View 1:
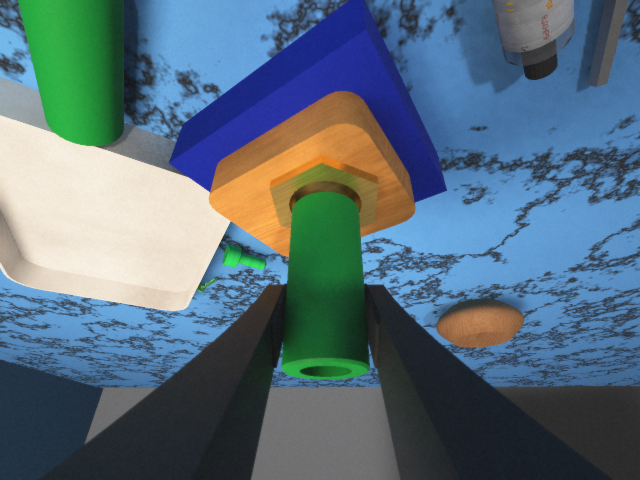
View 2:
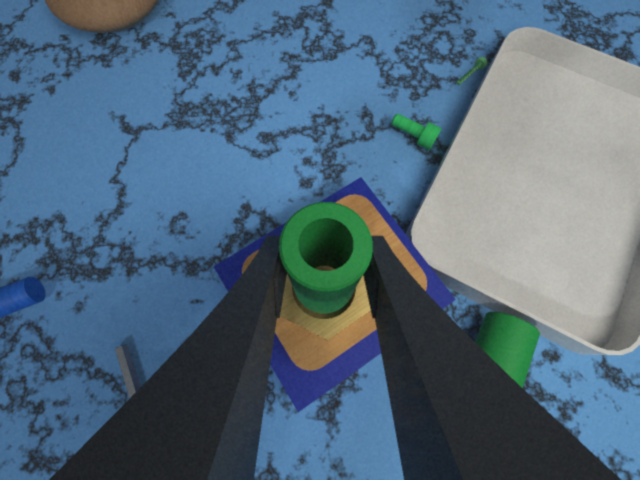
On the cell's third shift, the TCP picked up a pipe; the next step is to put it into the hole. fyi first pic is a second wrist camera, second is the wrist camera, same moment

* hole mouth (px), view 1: [325, 206]
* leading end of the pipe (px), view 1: [325, 214]
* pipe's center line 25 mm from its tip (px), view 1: [325, 258]
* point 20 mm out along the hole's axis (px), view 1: [325, 240]
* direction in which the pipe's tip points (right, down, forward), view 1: [0.00, -0.84, 0.54]
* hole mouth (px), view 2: [324, 286]
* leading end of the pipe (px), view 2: [323, 283]
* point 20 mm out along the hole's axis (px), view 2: [324, 279]
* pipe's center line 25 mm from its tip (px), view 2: [324, 273]
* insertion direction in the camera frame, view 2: [0.00, 0.30, 0.95]
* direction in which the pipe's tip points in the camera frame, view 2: [0.00, 0.30, 0.95]
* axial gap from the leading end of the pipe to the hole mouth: 3.8 mm
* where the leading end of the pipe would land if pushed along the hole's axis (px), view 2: [323, 284]
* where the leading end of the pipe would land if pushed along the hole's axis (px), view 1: [325, 208]
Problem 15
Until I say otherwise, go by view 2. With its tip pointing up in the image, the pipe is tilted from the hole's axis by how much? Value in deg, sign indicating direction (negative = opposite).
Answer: -0.1
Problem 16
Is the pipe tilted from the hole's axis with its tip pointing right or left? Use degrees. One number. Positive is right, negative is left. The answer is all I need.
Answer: 0.1
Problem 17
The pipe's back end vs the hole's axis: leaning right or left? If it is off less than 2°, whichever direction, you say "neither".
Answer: neither
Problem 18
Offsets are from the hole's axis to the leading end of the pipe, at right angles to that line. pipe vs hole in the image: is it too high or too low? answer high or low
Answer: high
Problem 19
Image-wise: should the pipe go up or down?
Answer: Down
